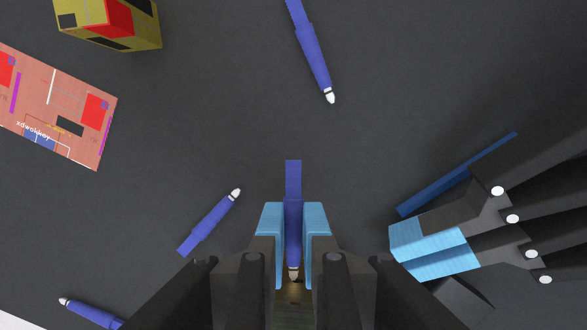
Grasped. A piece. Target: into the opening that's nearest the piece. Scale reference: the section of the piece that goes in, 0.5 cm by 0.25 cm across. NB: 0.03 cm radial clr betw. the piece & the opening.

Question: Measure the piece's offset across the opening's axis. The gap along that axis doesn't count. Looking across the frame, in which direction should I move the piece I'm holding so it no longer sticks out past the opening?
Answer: To the right.
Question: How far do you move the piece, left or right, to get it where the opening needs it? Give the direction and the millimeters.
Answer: 2.4 mm right
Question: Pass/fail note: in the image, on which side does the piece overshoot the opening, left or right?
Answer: Left
